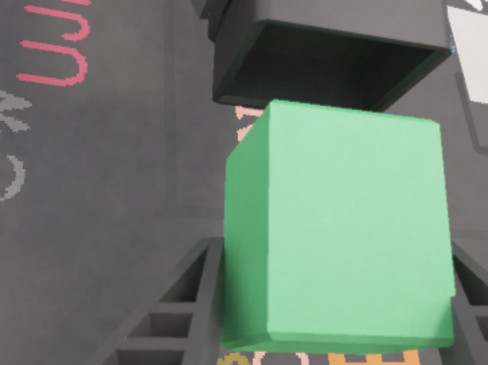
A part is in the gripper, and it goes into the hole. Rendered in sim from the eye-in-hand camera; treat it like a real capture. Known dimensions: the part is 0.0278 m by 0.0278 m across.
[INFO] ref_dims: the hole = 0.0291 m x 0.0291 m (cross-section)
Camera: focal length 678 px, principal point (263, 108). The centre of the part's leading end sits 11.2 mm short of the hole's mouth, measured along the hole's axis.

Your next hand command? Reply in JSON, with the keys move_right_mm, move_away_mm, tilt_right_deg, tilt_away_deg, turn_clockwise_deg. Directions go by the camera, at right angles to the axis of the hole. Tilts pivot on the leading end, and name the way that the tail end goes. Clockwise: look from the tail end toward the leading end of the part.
{"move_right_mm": -0.1, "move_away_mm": -0.2, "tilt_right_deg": 0, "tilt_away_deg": 0, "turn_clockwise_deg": 0}
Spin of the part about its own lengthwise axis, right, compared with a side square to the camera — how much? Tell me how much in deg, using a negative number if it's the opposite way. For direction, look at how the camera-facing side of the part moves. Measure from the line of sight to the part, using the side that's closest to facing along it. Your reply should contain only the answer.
+21
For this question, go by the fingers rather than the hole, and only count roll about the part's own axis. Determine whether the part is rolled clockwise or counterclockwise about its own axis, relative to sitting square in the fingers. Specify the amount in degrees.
Clockwise, 19°
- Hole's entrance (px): (322, 78)
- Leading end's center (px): (324, 137)
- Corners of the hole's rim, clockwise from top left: (267, 26), (438, 53), (364, 117), (223, 99)
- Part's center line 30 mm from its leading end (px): (328, 320)
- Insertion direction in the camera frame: [0.01, -0.92, 0.39]
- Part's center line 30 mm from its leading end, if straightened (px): (328, 320)
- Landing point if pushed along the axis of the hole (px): (323, 78)
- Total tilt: 0°
